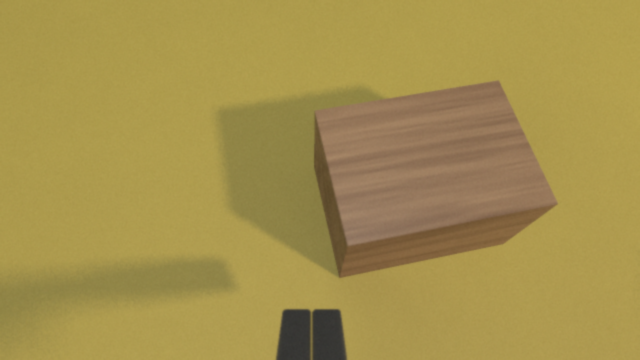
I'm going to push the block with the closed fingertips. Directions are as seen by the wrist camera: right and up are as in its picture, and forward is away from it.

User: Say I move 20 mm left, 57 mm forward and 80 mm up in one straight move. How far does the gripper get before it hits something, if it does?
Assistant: All the way

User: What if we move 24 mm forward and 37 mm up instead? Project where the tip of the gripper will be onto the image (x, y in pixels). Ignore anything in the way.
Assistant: [313, 169]
